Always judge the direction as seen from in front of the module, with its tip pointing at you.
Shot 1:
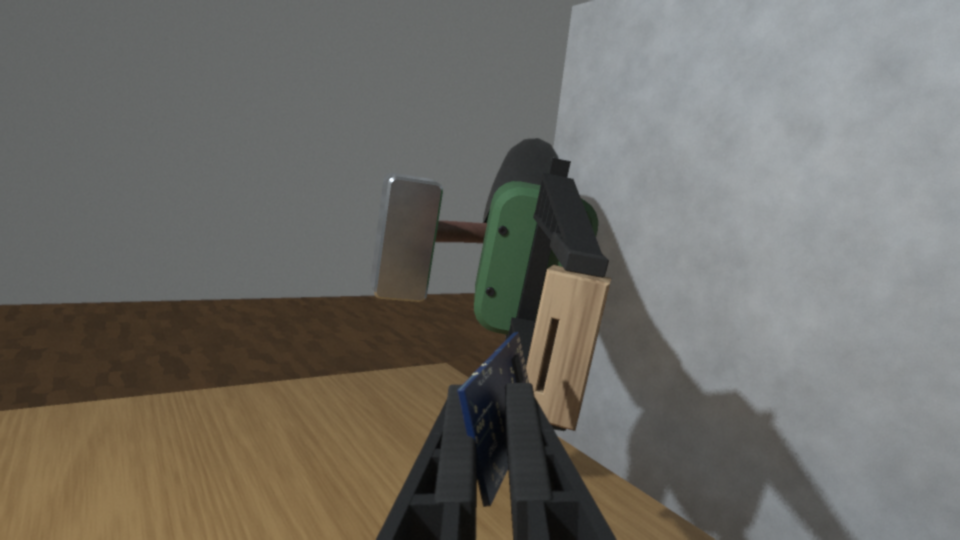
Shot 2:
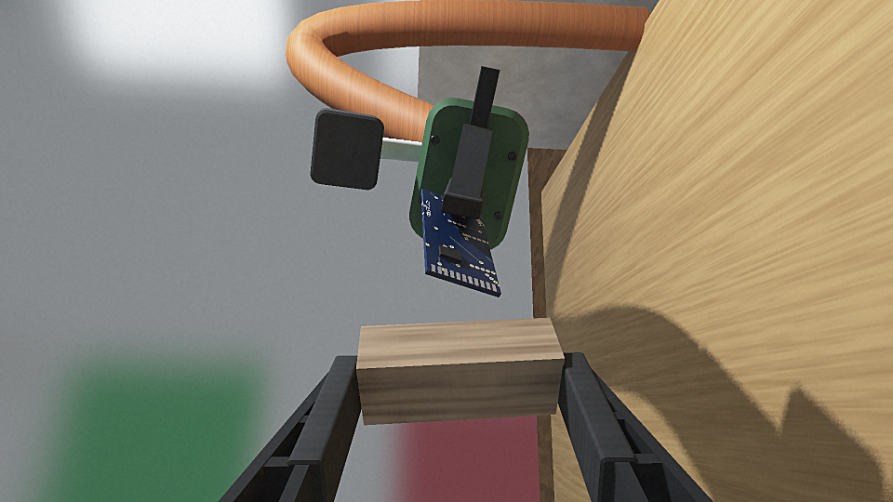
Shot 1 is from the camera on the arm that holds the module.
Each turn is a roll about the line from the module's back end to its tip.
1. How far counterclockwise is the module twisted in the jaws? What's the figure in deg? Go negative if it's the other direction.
-11
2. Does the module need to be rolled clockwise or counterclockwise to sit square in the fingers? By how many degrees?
11° counterclockwise
